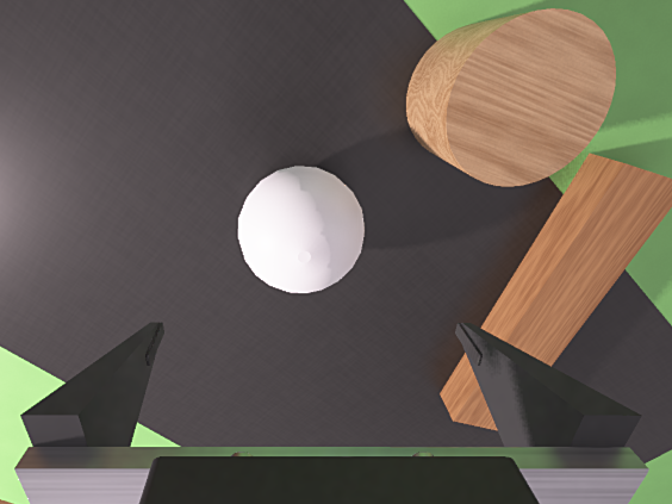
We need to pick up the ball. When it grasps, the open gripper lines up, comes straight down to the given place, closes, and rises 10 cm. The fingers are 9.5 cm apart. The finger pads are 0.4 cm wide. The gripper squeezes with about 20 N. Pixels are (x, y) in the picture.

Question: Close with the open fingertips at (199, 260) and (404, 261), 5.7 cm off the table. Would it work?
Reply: No
